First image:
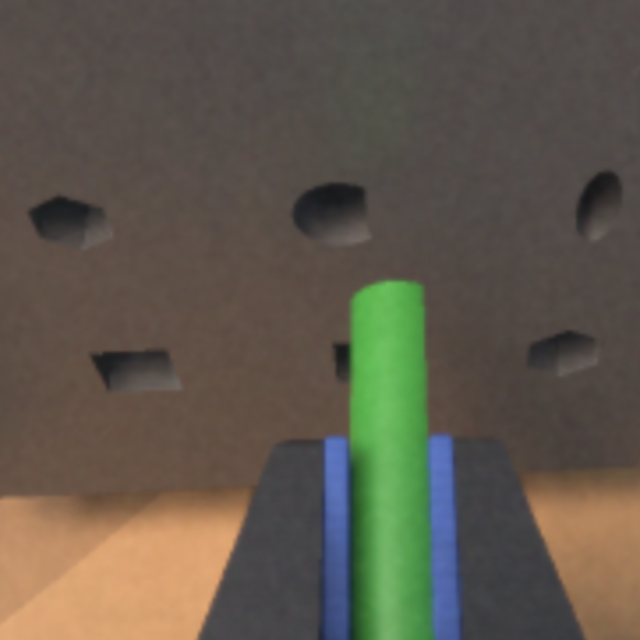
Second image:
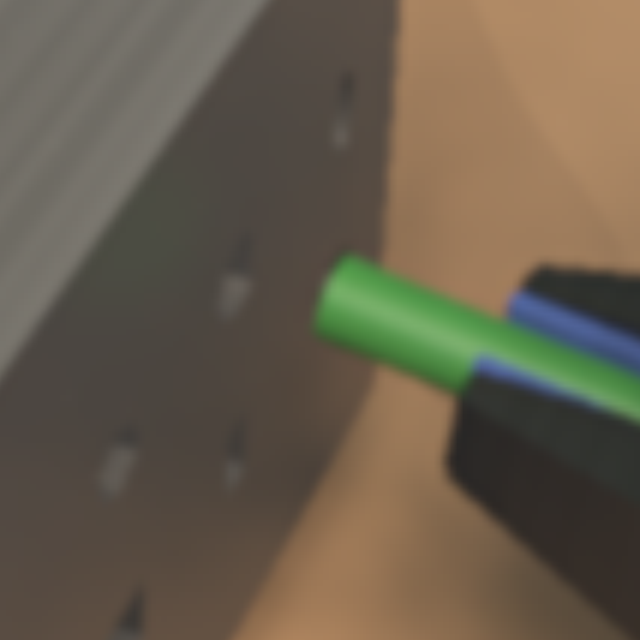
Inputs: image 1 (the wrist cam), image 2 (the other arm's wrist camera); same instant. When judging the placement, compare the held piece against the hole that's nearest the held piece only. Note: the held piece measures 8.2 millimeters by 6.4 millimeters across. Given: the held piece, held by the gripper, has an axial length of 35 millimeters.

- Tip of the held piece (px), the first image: (396, 306)
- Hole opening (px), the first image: (339, 215)
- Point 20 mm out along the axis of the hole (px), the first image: (344, 404)
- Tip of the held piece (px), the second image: (334, 296)
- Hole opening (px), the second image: (239, 274)
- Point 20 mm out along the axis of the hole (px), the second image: (445, 345)
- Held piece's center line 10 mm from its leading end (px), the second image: (433, 337)
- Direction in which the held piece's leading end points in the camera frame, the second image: [-0.91, -0.34, 0.25]
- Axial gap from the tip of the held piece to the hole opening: 7.4 mm
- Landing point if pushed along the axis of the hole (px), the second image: (260, 270)
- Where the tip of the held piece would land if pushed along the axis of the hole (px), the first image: (392, 242)
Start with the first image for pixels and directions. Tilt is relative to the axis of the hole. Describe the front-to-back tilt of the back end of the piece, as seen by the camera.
Leaning away from the camera
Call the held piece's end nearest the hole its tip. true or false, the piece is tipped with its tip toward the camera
true
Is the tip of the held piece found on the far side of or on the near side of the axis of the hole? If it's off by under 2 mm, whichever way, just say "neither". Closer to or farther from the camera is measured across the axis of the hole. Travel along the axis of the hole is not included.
Far side
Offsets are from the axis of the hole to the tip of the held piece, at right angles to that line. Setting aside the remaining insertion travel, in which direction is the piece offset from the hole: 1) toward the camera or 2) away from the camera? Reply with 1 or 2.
2
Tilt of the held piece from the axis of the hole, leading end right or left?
Right
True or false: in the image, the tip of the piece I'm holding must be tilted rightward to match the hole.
False
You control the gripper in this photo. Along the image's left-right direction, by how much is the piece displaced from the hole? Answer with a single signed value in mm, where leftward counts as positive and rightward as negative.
-4.8 mm
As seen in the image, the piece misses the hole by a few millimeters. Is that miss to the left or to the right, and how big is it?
To the right, 4.8 mm
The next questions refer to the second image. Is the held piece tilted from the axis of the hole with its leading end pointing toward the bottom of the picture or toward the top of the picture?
Up
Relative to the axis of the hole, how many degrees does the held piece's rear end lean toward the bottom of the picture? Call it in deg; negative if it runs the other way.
+4
